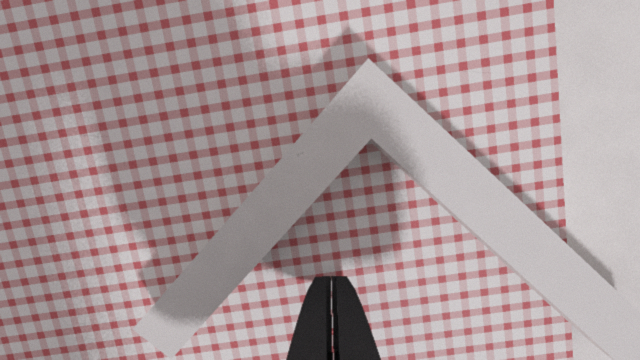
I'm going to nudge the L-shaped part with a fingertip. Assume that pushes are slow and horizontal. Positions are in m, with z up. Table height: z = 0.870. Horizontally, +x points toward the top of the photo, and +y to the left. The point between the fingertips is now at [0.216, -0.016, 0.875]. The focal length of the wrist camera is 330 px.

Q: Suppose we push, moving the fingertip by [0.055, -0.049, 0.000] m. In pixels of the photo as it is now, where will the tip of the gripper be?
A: [461, 147]

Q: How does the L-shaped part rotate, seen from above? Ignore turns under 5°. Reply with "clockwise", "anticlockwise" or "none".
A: none

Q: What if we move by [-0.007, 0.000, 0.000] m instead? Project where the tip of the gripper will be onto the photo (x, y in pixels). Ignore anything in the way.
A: [331, 299]

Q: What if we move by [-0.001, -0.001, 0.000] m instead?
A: [333, 284]

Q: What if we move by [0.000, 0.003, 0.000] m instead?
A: [322, 282]
